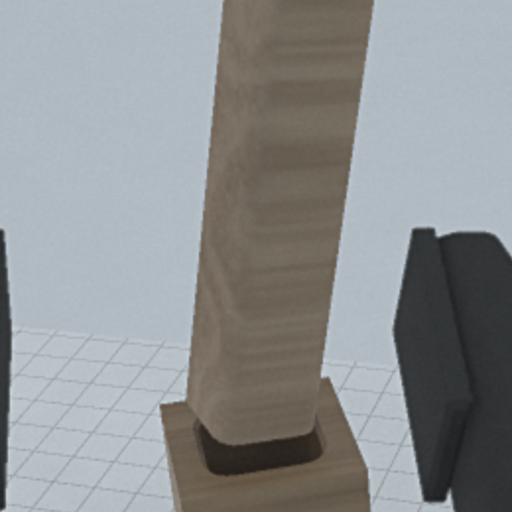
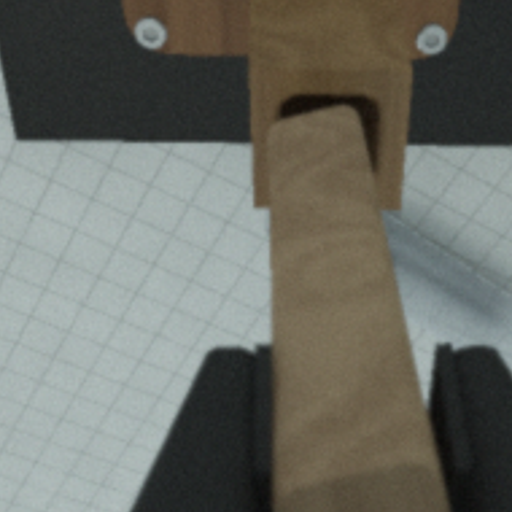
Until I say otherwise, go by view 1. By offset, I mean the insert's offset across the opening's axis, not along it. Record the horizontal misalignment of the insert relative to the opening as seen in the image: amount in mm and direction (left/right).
1 mm left
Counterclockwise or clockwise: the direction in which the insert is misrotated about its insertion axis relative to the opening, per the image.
counterclockwise
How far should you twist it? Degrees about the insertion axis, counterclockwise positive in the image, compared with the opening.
-15
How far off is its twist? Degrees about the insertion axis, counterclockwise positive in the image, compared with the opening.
+15
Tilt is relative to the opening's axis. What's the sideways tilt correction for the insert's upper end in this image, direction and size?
Left, 11°
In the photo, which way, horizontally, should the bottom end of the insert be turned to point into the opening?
Right
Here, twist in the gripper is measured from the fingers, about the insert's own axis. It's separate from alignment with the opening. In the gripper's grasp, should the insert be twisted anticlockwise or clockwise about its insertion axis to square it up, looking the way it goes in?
Clockwise
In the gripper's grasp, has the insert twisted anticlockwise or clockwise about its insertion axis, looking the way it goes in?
Anticlockwise
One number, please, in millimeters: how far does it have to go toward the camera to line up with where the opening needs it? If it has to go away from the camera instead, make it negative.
+1 mm
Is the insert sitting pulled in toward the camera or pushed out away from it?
Pushed out away from the camera, 1 mm.
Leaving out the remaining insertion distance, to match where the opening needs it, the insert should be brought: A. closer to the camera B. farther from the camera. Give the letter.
A
